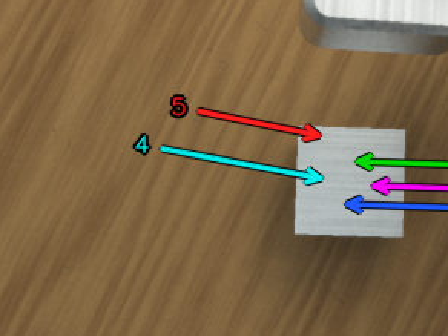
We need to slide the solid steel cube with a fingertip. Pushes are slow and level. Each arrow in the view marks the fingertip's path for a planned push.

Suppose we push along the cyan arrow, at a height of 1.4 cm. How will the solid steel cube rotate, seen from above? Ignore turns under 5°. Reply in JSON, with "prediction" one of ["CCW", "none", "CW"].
{"prediction": "none"}
